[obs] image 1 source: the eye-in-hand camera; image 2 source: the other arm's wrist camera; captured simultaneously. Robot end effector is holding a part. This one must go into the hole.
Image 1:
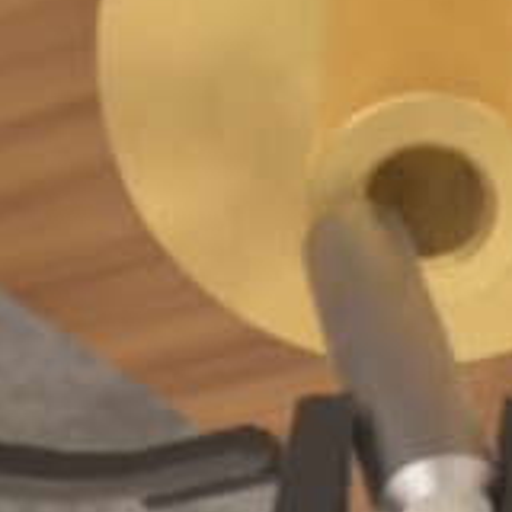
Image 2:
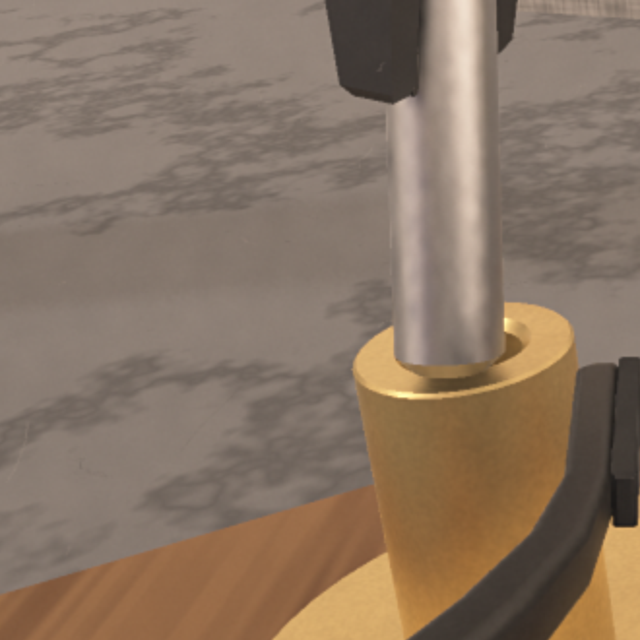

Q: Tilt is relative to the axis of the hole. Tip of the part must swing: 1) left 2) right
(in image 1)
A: 2
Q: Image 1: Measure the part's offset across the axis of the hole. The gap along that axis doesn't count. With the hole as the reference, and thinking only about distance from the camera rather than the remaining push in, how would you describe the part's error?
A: Further from the camera than the target
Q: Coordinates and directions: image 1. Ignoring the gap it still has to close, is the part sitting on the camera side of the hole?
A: No
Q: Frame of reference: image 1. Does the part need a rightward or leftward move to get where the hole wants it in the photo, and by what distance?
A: Rightward, 7.6 mm
